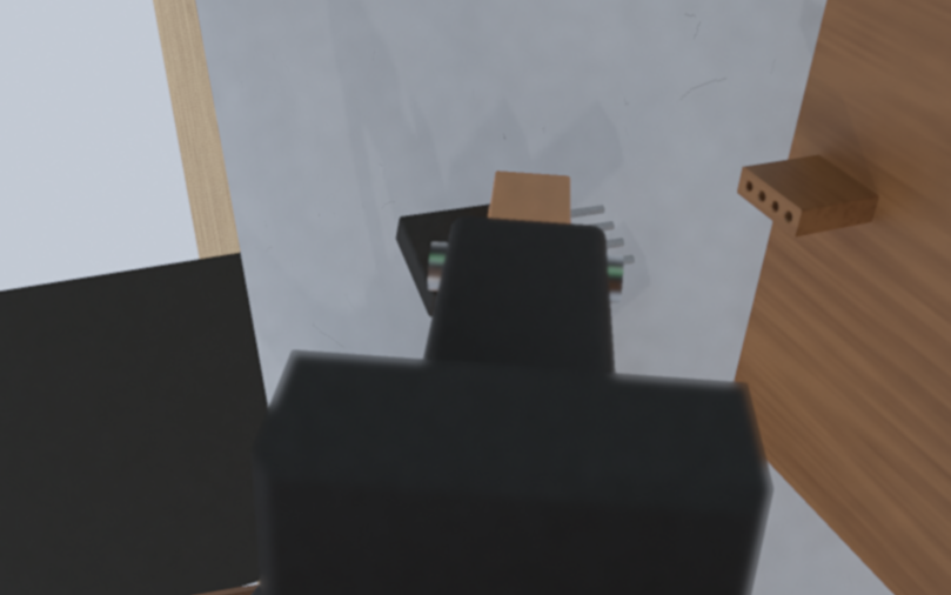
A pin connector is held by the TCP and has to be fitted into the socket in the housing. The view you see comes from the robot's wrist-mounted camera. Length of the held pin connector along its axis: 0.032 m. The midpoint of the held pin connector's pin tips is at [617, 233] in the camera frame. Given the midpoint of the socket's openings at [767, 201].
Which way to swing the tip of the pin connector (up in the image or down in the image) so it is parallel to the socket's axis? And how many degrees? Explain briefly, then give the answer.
Tip at [617, 233]
30 mm back along its center line: [427, 263]
If it were straight, that would be at [430, 266]
The difference has a component of 3.6 px up in the image
At about 7.24 px/mm, that's 3.6 / 7.24 = 0.5 mm
Its back end leans asin(0.5 / 30) = 1° that way, so its tip points down in the image
Answer: Up, 1°

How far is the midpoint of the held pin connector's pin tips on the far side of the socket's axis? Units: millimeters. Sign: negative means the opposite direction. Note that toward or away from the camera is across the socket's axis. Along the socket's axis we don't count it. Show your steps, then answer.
Tip at [617, 233], socket at [767, 201]
Gap along the axis ≈ 30.1 mm
Pushed straight in, it lands at [778, 205]
Its miss has a component of 9.3 px towards the camera
Scale that way ≈ 3.93 px/mm
Offset = 9.3 / 3.93 = 2.4 mm
Answer: -2.4

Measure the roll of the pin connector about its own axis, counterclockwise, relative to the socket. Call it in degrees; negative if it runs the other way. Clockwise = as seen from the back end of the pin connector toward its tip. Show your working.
Across its tip, its midline runs from [600, 206] to [634, 262]
Matched to the socket, that would run from [598, 214] to [636, 253]
So it's rolled about 16° clockwise
Answer: -16

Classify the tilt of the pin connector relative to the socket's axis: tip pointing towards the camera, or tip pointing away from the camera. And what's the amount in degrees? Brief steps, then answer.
Tip at [617, 233]
30 mm back along its center line: [427, 263]
If it were straight, that would be at [430, 266]
The difference has a component of 2.4 px away from the camera
At about 2.53 px/mm, that's 2.4 / 2.53 = 0.9 mm
Its back end leans asin(0.9 / 30) = 2° that way, so its tip points towards the camera
Answer: Towards, 2°

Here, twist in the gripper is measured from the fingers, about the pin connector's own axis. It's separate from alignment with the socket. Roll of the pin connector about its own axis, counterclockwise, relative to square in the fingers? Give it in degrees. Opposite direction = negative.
-20

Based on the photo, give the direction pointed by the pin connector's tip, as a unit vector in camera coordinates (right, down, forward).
[0.91, -0.15, 0.39]

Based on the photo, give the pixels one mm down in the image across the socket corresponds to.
6.2

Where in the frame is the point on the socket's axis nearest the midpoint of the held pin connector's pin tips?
[608, 229]
